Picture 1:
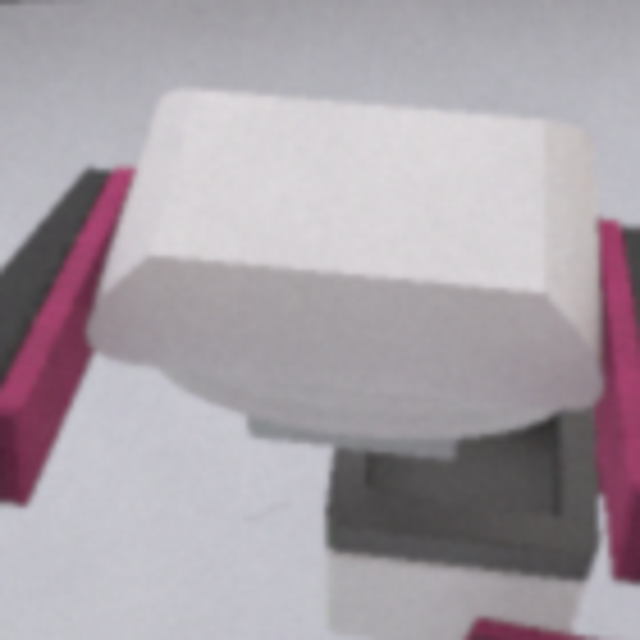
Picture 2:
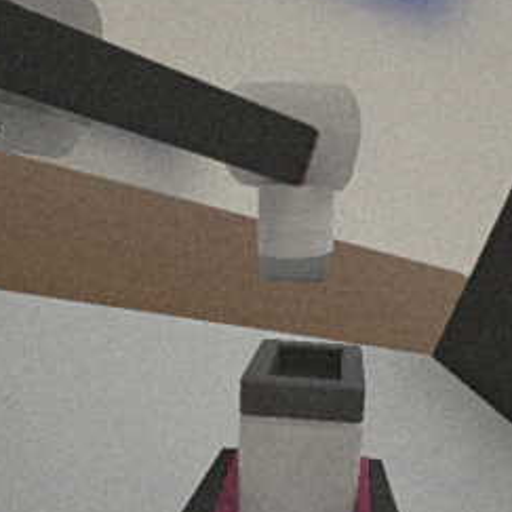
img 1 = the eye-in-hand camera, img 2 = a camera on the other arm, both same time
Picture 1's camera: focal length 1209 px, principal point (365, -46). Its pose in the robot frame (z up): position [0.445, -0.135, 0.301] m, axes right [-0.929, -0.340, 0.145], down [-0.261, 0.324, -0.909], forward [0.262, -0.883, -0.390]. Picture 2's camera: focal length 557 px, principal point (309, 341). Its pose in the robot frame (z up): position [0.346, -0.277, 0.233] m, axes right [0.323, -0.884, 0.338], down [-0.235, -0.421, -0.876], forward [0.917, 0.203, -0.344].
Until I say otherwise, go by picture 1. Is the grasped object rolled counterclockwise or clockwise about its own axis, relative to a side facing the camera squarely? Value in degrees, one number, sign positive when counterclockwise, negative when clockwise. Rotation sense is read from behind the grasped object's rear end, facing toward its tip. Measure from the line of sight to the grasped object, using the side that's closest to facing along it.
-7

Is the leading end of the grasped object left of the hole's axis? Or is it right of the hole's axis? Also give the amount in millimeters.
left, 13 mm

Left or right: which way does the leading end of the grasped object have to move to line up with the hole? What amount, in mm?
right, 13 mm

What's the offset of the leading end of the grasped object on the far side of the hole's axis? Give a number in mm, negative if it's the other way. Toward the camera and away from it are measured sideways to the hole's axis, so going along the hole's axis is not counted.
-5

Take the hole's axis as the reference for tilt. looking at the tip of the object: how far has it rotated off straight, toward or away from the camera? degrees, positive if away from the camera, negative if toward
+2°

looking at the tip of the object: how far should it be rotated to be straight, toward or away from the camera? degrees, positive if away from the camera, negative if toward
-2°

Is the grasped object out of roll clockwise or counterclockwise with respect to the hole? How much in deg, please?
0°
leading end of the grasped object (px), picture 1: (358, 392)
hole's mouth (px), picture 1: (465, 442)
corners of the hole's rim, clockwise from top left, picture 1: (379, 378), (558, 398), (560, 512), (367, 489)
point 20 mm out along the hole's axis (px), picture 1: (478, 353)
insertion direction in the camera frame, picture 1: [-0.02, 0.77, 0.64]
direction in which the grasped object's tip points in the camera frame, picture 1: [0.00, 0.75, 0.66]
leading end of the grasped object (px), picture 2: (296, 275)
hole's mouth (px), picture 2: (307, 360)
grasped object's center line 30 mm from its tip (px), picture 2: (298, 140)
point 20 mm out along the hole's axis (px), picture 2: (312, 269)
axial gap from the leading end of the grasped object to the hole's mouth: 17 mm
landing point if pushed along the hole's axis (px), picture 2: (292, 343)
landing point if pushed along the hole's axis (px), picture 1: (355, 463)
